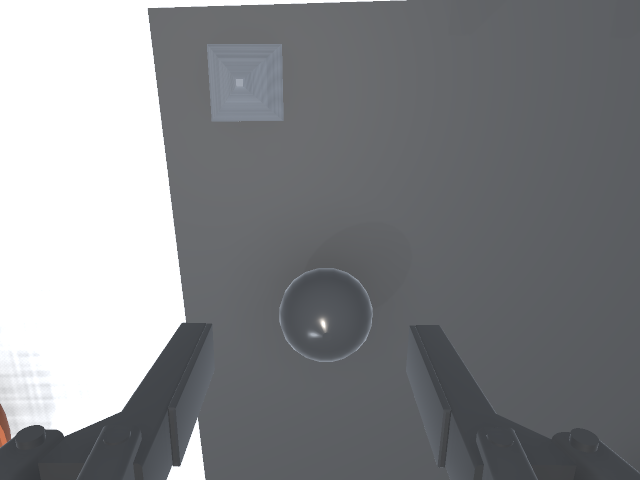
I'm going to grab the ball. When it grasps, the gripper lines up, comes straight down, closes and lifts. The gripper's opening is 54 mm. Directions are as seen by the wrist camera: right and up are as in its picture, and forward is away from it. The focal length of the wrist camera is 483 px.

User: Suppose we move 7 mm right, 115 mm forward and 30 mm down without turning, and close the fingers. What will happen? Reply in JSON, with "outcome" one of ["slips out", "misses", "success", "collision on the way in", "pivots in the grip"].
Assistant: {"outcome": "slips out"}

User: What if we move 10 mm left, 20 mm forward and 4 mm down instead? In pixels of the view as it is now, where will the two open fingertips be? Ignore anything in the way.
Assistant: (195, 344) and (364, 346)

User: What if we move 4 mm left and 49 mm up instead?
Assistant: (199, 169) and (393, 171)
